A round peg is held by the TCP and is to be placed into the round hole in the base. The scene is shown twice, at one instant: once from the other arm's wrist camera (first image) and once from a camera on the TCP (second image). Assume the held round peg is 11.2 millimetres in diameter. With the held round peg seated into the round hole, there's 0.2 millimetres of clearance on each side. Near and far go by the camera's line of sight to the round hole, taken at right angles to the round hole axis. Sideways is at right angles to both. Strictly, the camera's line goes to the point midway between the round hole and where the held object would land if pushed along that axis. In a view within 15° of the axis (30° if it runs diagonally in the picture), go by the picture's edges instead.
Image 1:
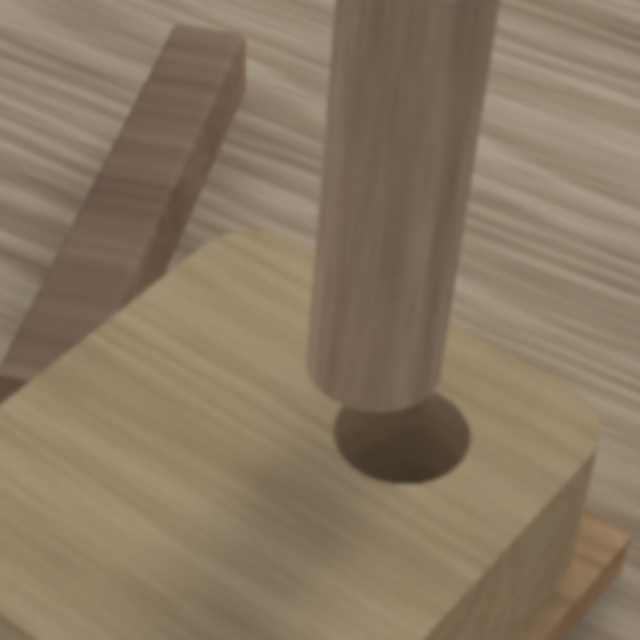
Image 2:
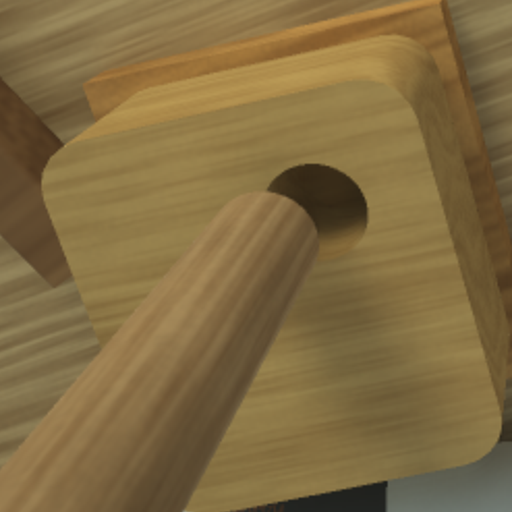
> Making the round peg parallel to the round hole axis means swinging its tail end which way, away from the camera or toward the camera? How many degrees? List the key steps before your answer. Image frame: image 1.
If it were straight, the round peg would be seen about 45° from end-on
It's seen about 46° from end-on
Its tail end leans 46 - 45 = 1° away from the camera, so its tip points toward the camera
=> toward, 1°
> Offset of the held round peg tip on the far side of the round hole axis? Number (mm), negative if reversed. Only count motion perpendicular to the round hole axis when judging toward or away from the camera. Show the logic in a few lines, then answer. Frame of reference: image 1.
Image 1: tip at [372, 371], round hole at [401, 433]
Image 2: tip at [267, 238], round hole at [315, 213]
Let g be the gap along the axis, d the offset away from image 1's camera, and s the offset to the right in image 1
s ≈ -2.9 mm
In image 1 it looks 4.9 mm out along the axis: 0.68 g + 0.73 d + 0.01 s = 4.9
In image 2 it looks -3.0 mm across the axis (right is positive): -0.97 d + 0.26 s = -3.0
Solving: g = 4.8 mm, d = 2.3 mm
=> 2.3
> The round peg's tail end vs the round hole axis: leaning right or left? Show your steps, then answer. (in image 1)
Tip at [372, 371]
30 mm back along its center line: [409, 67]
If it were straight, that would be at [397, 72]
The difference has a component of 11.5 px right
At about 14.19 px/mm, that's 11.5 / 14.19 = 0.8 mm
Its tail end leans asin(0.8 / 30) = 2° that way, so its tip points left
=> right
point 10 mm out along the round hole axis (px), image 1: [410, 348]
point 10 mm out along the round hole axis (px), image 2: [286, 263]
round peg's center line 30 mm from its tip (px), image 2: [122, 451]
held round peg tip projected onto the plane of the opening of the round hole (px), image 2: [281, 216]
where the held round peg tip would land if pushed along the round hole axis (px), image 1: [369, 410]
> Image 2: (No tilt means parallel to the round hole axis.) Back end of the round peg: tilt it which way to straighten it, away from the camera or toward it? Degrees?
Away from the camera, 2°
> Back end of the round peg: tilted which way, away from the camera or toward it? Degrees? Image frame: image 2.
Toward the camera, 2°
